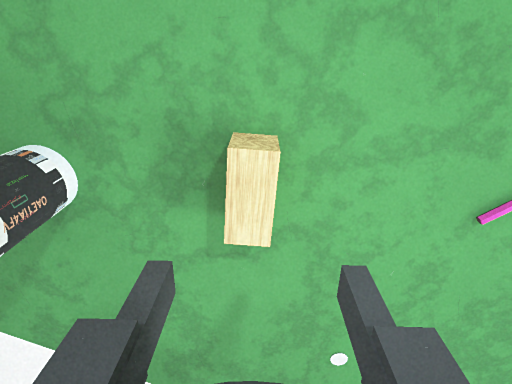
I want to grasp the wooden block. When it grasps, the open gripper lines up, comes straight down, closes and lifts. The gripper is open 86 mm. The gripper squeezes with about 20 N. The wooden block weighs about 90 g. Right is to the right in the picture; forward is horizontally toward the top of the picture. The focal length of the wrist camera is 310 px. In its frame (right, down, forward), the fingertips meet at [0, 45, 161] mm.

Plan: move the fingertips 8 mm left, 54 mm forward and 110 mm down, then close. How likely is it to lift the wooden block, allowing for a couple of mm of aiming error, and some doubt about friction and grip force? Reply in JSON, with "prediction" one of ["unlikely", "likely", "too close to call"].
{"prediction": "too close to call"}

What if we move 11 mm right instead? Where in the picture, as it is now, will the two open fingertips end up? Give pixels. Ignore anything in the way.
[195, 277] and [360, 281]

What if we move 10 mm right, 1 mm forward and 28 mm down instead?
[202, 245] and [344, 248]

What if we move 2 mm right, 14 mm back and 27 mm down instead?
[190, 266] and [329, 270]

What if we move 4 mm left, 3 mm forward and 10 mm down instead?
[170, 261] and [328, 265]

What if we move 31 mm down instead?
[187, 243] and [327, 247]

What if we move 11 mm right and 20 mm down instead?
[202, 254] and [350, 258]

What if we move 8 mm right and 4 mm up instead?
[187, 283] and [356, 287]

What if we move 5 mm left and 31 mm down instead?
[178, 244] and [318, 247]
